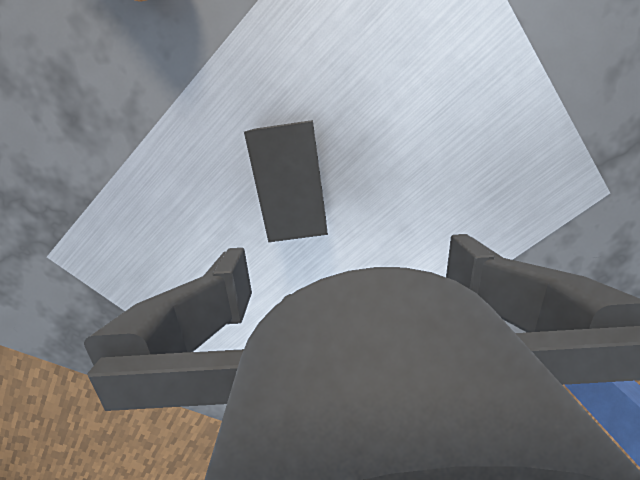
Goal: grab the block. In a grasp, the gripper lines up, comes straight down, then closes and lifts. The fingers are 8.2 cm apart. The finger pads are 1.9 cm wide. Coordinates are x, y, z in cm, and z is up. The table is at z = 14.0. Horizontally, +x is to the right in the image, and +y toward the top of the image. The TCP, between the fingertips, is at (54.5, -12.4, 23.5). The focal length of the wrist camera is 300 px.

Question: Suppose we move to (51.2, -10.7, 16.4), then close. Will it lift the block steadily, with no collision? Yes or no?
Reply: Yes

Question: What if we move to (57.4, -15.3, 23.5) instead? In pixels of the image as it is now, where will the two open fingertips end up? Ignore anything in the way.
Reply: (318, 326) and (500, 315)

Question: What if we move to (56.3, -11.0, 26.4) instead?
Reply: (284, 275) and (551, 258)

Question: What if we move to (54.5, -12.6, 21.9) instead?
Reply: (255, 257) and (432, 247)

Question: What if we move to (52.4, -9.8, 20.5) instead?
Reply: (210, 191) and (384, 180)

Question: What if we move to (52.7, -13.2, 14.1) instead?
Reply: (250, 216) and (365, 209)

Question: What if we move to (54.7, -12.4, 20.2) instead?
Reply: (265, 240) and (424, 230)

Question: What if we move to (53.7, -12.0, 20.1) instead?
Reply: (244, 232) and (404, 222)

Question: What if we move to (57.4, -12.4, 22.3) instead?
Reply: (317, 257) and (499, 246)
